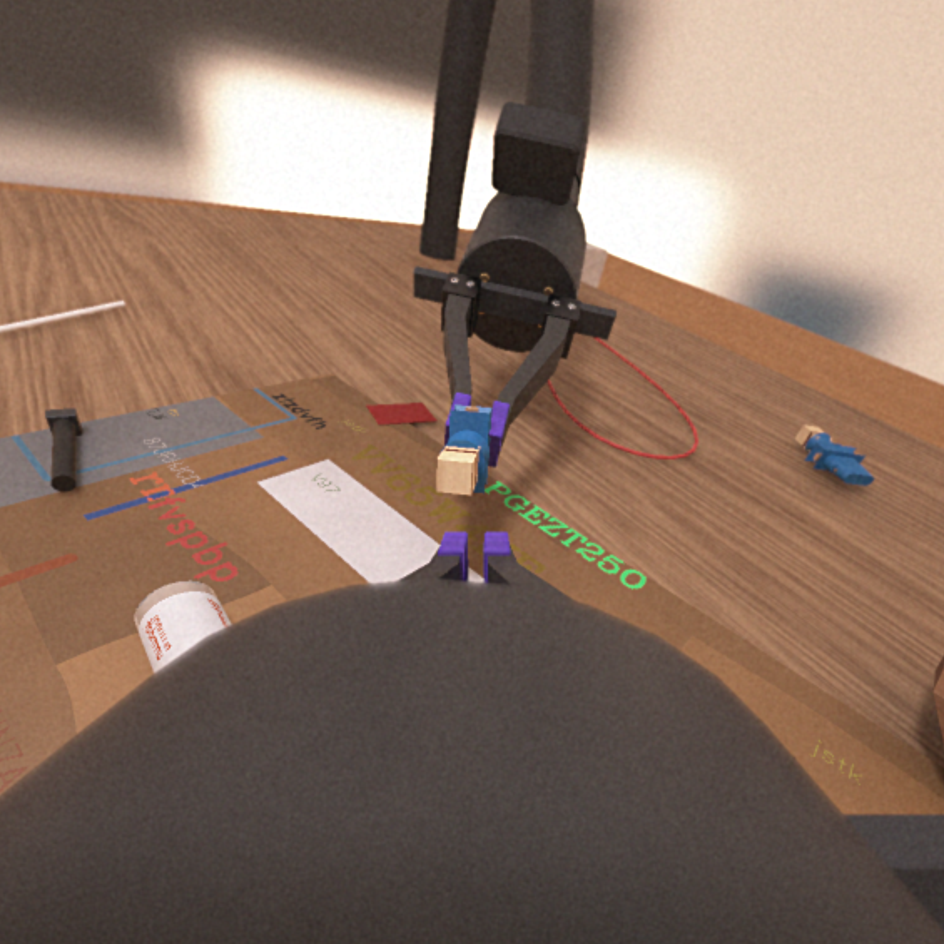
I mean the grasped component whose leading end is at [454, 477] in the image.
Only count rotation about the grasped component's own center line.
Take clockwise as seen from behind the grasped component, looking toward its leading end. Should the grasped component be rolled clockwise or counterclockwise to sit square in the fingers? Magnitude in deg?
Counterclockwise, 7°
